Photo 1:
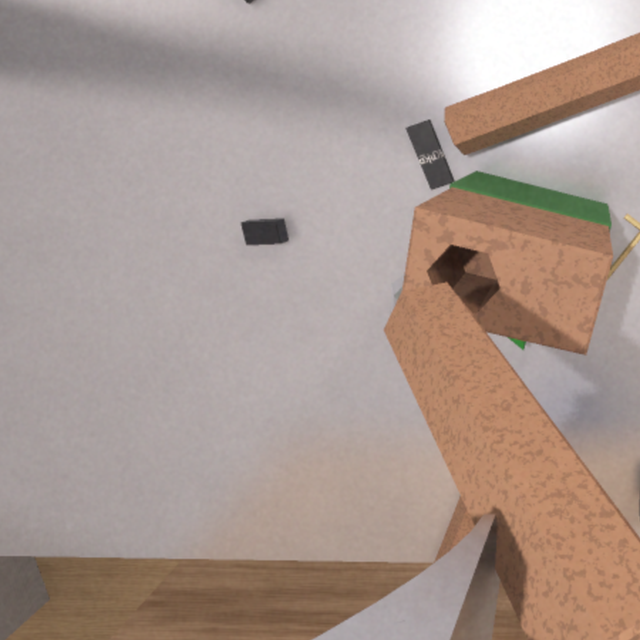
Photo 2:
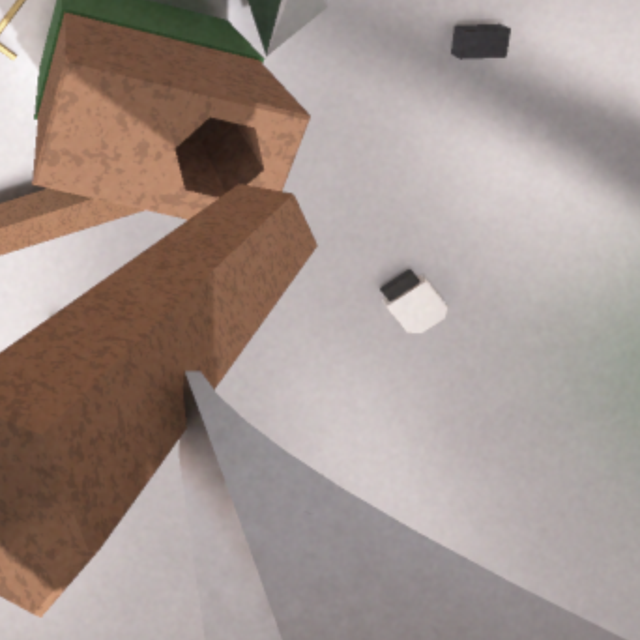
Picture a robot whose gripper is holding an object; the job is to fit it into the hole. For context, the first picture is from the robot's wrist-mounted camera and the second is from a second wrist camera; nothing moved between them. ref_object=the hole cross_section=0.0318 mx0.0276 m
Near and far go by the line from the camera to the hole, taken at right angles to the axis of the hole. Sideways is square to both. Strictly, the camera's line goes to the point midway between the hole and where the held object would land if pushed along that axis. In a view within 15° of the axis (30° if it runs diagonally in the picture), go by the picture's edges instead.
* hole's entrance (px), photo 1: (463,279)
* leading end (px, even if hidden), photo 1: (427,318)
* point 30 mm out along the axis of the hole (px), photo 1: (446,302)
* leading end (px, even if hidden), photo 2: (262,233)
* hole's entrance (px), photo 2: (219,159)
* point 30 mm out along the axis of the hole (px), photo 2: (240,200)
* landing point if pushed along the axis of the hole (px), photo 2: (225,160)
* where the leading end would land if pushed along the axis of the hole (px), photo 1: (459,278)
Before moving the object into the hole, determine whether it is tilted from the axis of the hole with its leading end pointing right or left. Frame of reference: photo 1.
left
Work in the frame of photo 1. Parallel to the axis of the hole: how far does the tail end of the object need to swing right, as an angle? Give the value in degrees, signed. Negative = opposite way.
-30
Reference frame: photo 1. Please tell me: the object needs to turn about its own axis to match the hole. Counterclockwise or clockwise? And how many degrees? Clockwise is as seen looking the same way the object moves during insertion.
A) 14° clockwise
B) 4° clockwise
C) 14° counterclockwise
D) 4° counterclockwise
A
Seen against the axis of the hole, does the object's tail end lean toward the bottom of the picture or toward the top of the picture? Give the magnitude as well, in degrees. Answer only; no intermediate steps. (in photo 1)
down, 11°
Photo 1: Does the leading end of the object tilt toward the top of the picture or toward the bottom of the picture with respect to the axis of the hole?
up
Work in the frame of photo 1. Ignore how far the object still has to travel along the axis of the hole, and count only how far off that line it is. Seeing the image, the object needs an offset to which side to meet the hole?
The right
